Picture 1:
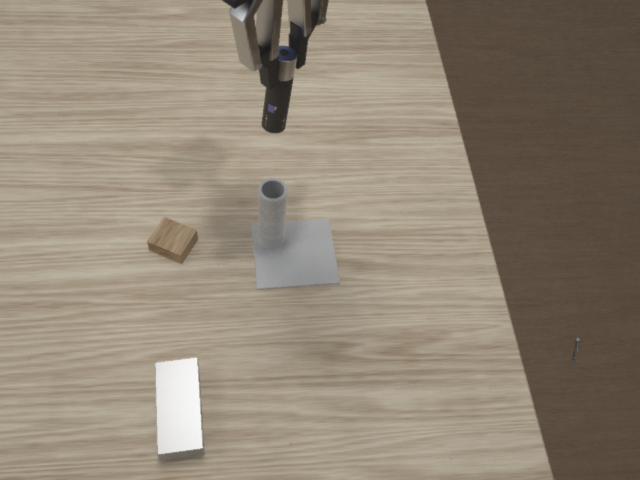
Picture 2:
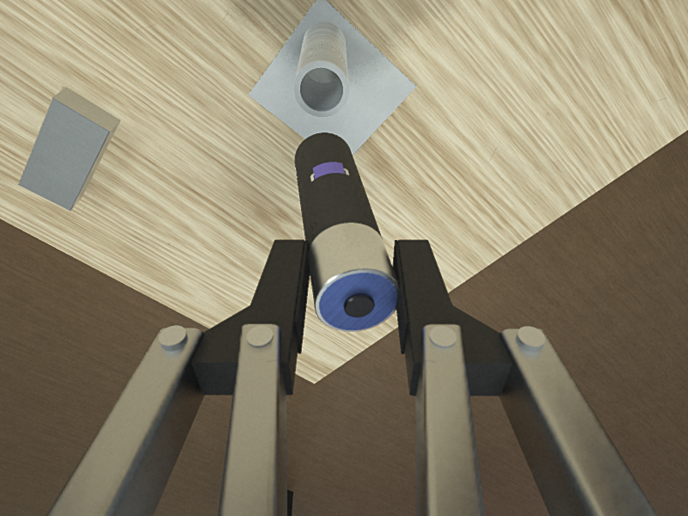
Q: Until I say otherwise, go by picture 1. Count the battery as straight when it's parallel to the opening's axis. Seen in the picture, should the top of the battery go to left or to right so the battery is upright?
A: left
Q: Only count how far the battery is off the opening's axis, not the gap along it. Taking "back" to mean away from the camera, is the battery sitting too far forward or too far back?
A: too far back
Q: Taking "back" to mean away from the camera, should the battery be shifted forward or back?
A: forward
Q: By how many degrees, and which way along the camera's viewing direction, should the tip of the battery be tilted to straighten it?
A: 5° away from the camera
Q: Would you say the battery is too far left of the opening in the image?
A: Yes
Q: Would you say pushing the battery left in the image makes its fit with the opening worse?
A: Yes
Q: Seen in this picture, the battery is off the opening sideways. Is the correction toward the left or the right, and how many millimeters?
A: Toward the right, 1.0 mm
